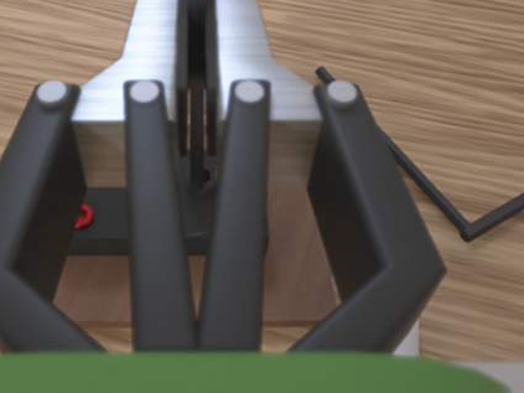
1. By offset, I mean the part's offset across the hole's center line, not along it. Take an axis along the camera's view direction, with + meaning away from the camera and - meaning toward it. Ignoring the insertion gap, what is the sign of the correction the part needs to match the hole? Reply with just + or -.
+

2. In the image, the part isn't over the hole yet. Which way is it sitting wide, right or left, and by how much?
Left, 1.4 mm
